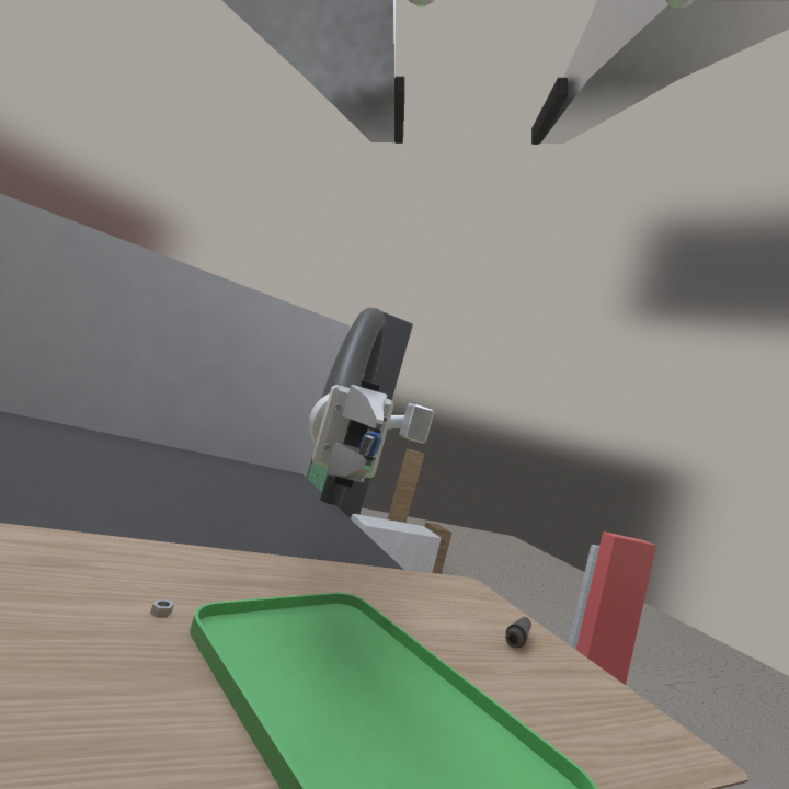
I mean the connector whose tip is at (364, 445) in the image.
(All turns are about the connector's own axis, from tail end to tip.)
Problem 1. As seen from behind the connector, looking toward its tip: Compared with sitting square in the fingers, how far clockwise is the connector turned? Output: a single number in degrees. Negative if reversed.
-7

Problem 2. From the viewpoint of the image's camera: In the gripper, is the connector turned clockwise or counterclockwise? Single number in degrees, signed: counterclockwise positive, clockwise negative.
-7

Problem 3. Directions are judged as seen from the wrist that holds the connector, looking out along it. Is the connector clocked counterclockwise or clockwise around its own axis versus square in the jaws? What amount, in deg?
7° counterclockwise
